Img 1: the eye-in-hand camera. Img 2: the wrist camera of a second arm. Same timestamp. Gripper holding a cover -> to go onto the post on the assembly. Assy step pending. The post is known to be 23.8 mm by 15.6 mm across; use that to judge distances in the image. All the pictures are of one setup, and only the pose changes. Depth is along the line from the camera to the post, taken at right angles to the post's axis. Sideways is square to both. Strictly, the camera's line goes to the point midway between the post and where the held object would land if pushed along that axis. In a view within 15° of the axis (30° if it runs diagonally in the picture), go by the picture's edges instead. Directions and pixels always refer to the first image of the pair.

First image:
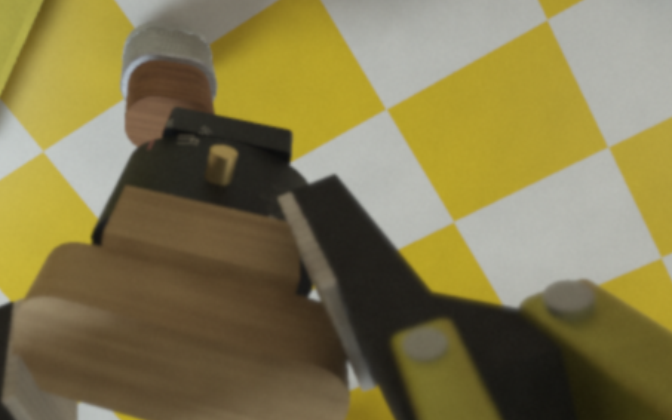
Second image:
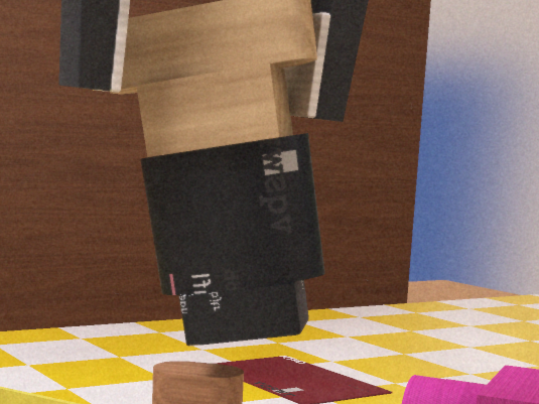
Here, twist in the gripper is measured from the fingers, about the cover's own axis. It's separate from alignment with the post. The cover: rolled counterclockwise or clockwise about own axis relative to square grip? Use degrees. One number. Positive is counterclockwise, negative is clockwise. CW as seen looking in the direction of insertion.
-33
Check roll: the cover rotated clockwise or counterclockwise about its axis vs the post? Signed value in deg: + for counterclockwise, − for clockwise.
1
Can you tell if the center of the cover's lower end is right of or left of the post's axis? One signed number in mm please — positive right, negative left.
12
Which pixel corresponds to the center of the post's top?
(170, 127)
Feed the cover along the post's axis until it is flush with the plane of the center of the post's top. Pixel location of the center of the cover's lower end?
(220, 136)

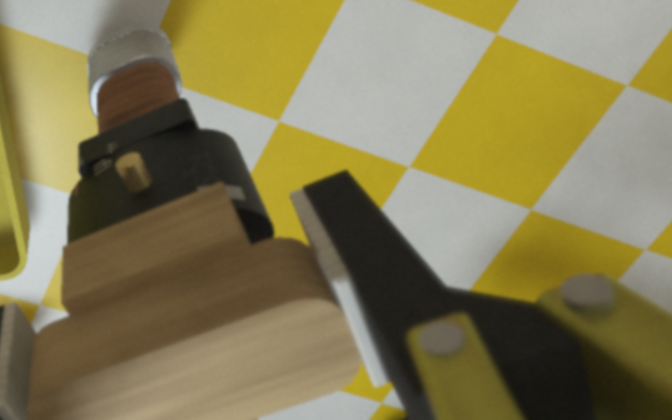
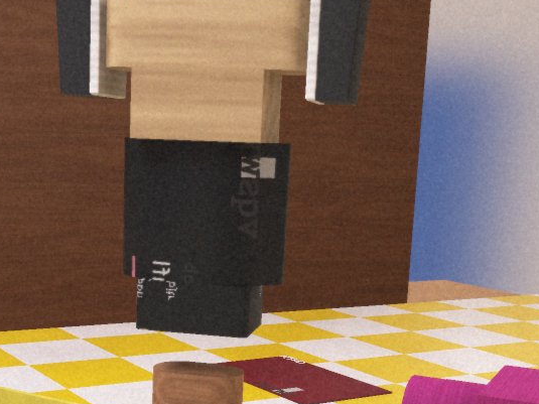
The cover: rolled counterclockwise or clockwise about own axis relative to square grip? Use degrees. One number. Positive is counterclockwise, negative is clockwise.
0
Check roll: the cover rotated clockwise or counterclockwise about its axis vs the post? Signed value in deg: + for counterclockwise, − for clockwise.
0
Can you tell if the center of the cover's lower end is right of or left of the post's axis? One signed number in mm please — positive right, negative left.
0
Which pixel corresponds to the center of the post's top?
(143, 134)
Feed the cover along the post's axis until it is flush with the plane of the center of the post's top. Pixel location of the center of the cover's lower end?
(143, 134)

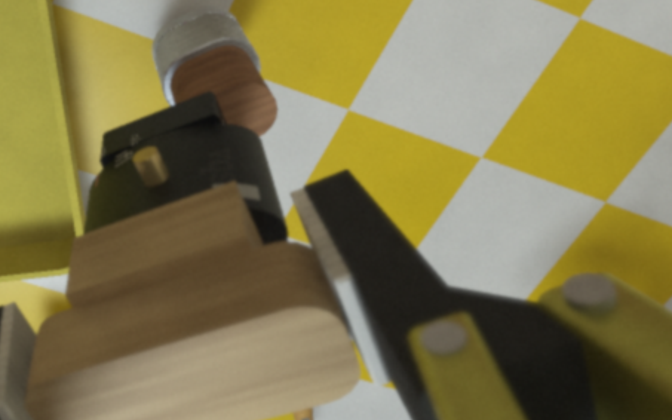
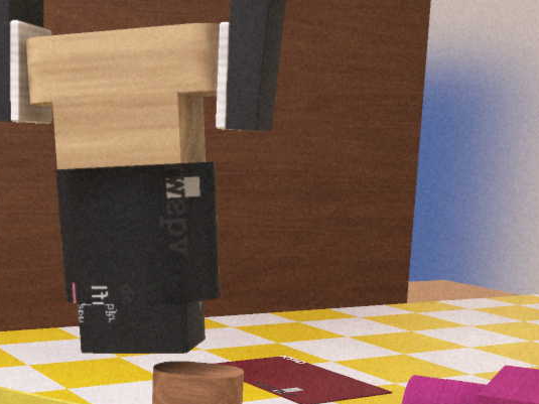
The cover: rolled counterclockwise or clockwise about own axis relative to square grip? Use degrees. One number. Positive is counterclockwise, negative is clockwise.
0
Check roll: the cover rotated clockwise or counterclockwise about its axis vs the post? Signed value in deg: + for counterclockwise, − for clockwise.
0
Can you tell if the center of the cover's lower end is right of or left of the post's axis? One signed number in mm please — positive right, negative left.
-15
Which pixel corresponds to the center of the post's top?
(229, 119)
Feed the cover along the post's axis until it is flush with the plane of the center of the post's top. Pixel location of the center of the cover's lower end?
(169, 138)
